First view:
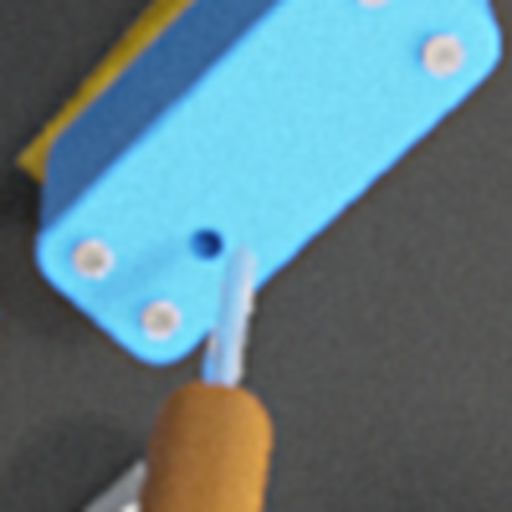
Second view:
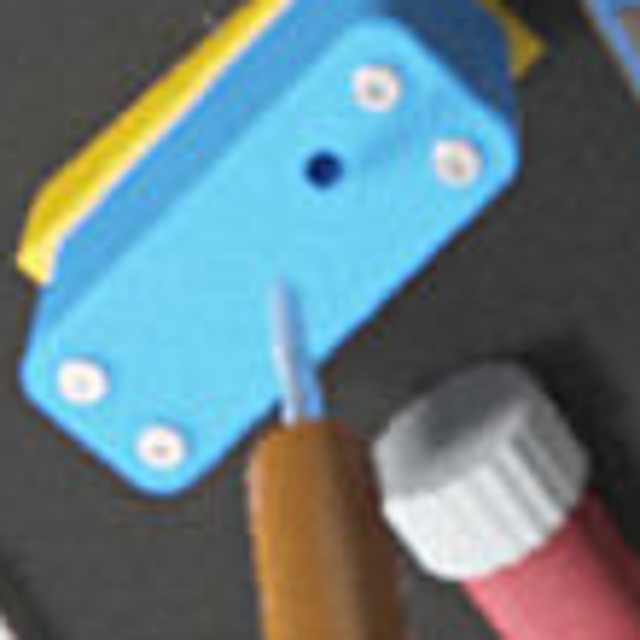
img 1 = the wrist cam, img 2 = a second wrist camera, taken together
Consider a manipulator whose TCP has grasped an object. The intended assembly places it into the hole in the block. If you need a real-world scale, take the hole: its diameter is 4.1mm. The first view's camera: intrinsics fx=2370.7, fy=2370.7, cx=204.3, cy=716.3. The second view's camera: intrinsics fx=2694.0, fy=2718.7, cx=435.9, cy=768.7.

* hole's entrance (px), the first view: (206, 244)
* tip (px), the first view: (243, 242)
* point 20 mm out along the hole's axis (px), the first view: (208, 328)
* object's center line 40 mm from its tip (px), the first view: (209, 441)
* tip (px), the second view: (282, 276)
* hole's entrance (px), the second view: (324, 170)
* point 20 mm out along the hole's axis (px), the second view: (319, 264)
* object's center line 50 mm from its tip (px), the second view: (325, 551)
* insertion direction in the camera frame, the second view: [-0.01, -0.58, 0.81]
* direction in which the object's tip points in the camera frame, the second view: [-0.11, -0.56, 0.82]
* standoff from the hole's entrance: 11.2 mm
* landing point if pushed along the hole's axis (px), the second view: (286, 223)
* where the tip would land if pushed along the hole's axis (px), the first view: (240, 198)
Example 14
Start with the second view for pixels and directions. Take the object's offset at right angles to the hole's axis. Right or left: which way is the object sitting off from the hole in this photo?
left
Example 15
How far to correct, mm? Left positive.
-3.2 mm
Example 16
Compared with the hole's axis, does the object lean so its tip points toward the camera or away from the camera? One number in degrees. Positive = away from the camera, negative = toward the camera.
+2
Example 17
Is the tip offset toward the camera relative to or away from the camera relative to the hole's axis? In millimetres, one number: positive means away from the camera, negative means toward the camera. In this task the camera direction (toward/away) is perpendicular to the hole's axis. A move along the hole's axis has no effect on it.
+5.6
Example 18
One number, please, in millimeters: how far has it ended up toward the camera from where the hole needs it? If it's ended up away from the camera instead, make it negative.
-5.6 mm
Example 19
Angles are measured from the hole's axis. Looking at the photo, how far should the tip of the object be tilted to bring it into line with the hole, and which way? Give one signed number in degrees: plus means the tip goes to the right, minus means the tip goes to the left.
6°
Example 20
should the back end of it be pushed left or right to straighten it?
left
